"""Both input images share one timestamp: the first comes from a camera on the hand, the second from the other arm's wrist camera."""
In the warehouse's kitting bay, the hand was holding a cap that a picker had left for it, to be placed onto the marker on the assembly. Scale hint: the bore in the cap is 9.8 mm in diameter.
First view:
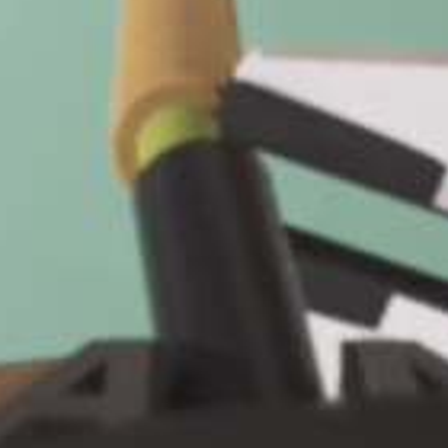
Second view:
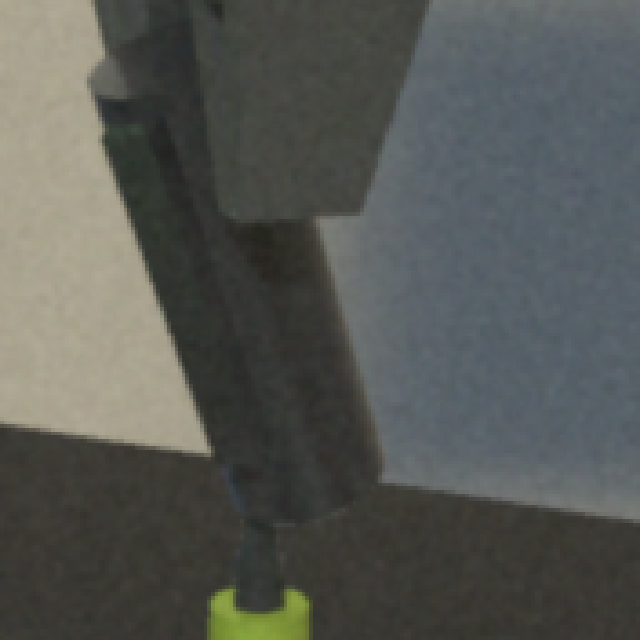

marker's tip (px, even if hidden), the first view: (185, 217)
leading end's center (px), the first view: (201, 190)
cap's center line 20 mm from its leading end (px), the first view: (237, 362)
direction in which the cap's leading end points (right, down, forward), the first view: [-0.12, -0.57, 0.81]
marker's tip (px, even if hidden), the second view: (260, 515)
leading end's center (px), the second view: (309, 480)
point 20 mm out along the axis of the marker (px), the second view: (261, 254)
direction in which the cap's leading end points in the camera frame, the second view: [0.28, 0.73, 0.62]
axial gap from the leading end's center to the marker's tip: 2.8 mm
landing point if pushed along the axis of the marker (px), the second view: (309, 515)
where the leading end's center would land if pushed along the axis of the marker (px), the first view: (200, 178)
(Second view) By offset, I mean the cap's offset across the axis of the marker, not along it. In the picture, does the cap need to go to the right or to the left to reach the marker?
It needs to go to the left.
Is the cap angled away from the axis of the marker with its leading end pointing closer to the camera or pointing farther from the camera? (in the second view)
farther
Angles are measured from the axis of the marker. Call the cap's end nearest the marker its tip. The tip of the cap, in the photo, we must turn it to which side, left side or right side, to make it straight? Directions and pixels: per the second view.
left
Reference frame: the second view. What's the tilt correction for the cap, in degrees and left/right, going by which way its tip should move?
16° left
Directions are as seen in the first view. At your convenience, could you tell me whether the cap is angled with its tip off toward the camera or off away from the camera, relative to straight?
Toward
